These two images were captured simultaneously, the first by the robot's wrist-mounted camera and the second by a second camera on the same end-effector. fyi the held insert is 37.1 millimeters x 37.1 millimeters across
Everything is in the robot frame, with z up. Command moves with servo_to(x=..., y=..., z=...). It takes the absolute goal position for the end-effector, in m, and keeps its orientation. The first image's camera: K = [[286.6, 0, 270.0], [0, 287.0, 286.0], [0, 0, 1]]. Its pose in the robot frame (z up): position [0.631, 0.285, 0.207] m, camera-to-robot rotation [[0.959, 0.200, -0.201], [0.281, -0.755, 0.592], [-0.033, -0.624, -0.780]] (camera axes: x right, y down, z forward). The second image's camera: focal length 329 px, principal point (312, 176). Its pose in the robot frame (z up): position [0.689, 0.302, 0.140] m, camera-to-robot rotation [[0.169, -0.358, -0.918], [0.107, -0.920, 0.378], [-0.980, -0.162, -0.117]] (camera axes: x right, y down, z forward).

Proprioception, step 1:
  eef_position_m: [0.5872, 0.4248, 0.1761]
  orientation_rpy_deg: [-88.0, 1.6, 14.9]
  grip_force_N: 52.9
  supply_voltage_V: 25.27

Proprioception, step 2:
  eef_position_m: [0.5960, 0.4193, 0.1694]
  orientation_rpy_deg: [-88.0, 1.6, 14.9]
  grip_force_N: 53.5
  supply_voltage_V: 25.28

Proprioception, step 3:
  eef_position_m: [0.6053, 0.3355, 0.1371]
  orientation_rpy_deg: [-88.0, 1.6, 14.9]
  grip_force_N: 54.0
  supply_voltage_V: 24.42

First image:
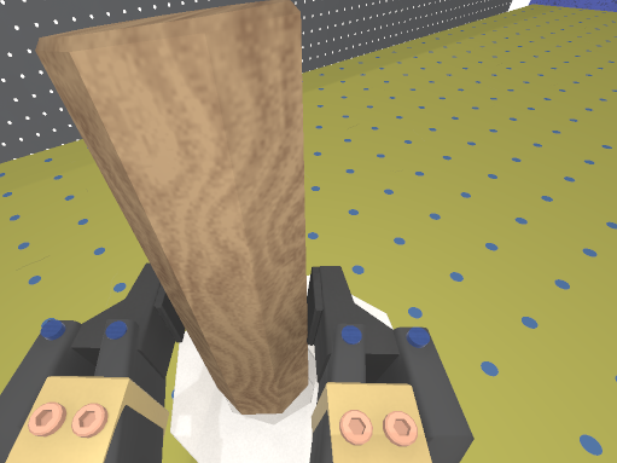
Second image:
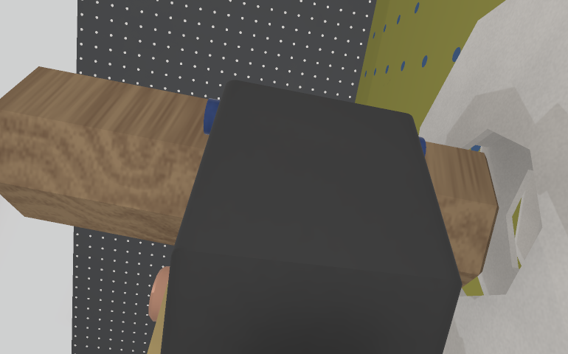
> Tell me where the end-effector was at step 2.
[0.5960, 0.4193, 0.1694]
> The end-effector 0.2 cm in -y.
servo_to(x=0.6053, y=0.3335, z=0.1371)
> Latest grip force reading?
54.0 N
